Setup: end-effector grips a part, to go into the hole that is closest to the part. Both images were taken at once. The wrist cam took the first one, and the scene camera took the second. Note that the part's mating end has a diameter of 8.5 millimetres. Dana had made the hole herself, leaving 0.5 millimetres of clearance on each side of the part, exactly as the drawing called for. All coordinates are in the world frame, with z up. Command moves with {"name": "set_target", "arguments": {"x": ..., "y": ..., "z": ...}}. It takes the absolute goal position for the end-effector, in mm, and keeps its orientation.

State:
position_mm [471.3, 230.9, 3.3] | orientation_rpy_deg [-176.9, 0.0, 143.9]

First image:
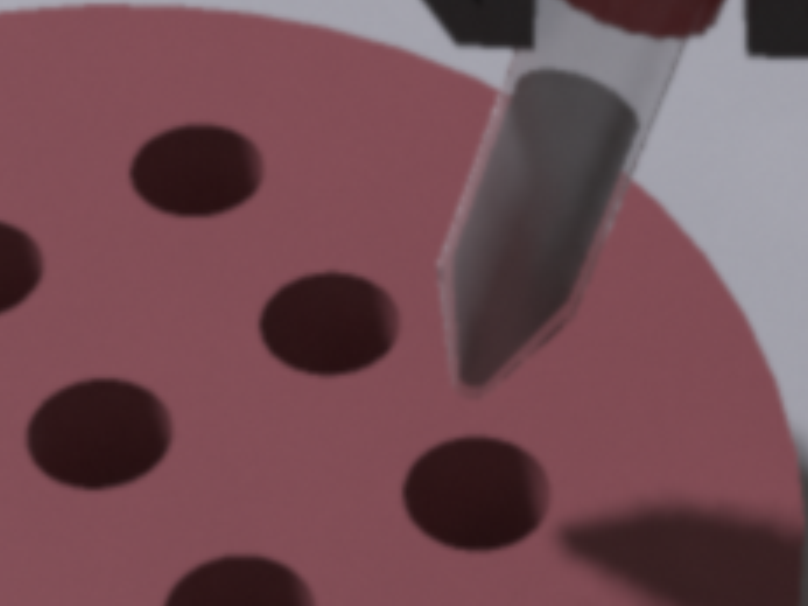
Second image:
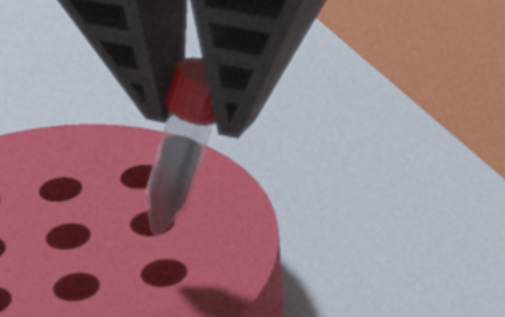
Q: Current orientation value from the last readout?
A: [-176.9, 0.0, 143.9]
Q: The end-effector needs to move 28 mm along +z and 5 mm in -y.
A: {"name": "set_target", "arguments": {"x": 471.3, "y": 225.9, "z": 31.3}}
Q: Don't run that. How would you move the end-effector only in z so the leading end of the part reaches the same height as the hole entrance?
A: {"name": "set_target", "arguments": {"x": 471.3, "y": 230.9, "z": -6.2}}
